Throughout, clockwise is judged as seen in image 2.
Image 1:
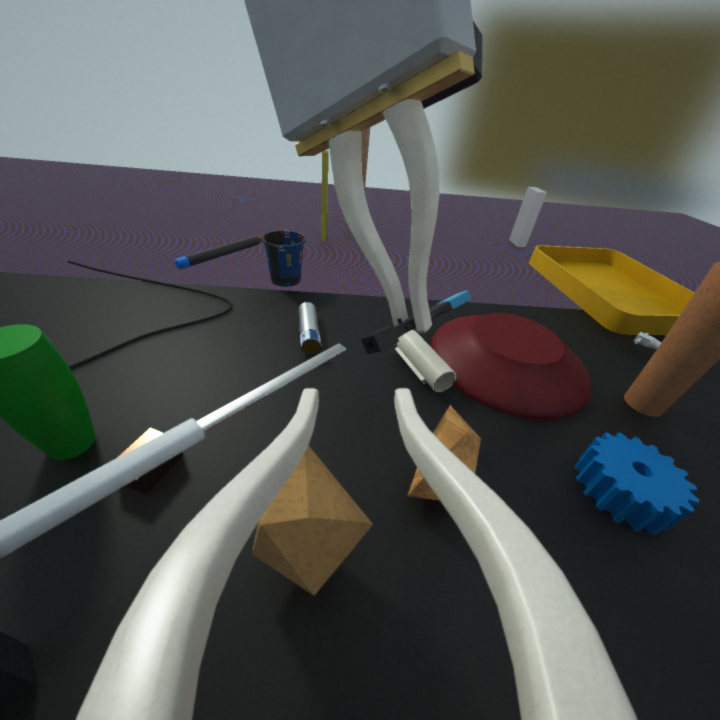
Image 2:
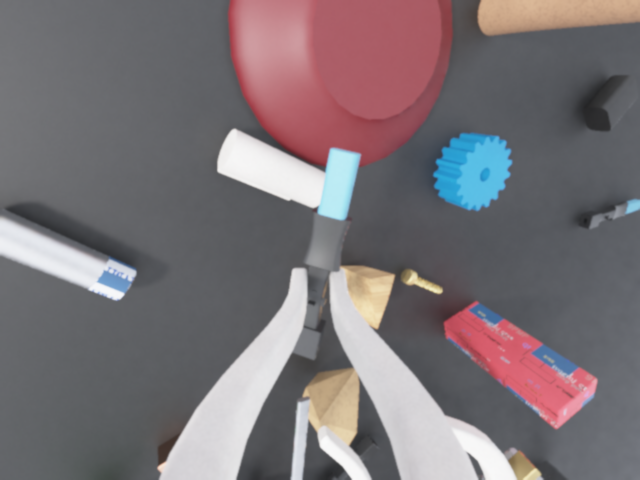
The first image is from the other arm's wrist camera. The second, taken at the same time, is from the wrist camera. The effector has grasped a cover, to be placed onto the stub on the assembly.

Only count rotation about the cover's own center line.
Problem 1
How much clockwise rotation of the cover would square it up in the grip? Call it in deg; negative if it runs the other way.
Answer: -15.5
